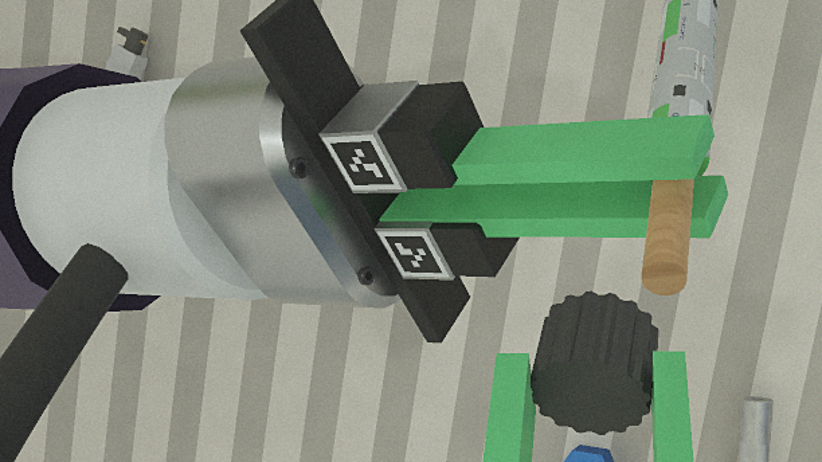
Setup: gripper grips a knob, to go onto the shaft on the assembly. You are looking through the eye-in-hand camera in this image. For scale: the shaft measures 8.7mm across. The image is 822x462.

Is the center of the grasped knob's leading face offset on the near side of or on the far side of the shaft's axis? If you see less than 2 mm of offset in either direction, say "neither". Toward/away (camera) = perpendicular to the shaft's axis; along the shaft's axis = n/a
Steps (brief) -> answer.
Leading end at (601, 332), shaft at (663, 278)
Gap along the axis ≈ 12.1 mm
Pushed straight on, it lands at (608, 287)
Its miss has a component of 15.7 px to the far side
Scale that way ≈ 3.84 px/mm
Offset = 15.7 / 3.84 = 4.1 mm
So: far side

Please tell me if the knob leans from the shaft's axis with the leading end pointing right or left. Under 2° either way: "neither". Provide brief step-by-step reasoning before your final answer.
Leading end at (601, 332)
10 mm back along its center line: (593, 374)
If it were straight, that would be at (594, 372)
The difference has a component of 0.9 px left
At about 5.66 px/mm, that's 0.9 / 5.66 = 0.2 mm
Its tail end leans asin(0.2 / 10) = 1° that way, so its leading end points right
So: neither

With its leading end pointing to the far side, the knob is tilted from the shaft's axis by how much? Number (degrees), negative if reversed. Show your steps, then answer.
If it were straight, the knob would be seen about 46° from end-on
It's seen about 49° from end-on
Its tail end leans 49 - 46 = 3° to the far side, so its leading end points to the near side
So: -3

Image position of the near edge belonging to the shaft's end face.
(666, 261)

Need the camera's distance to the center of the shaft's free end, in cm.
16.7 cm

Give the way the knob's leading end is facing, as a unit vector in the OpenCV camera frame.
[0.13, -0.74, 0.66]

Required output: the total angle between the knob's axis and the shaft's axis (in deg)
3
